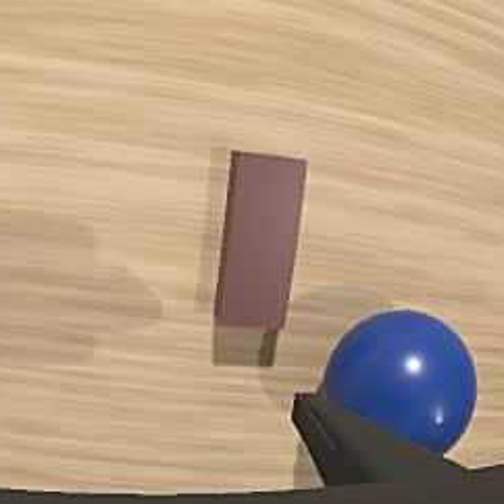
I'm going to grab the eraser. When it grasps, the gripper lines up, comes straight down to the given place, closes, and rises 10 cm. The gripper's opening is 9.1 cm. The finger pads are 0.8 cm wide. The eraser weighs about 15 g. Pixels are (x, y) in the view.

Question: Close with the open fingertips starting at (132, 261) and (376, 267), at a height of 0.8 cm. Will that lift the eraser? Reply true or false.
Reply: true
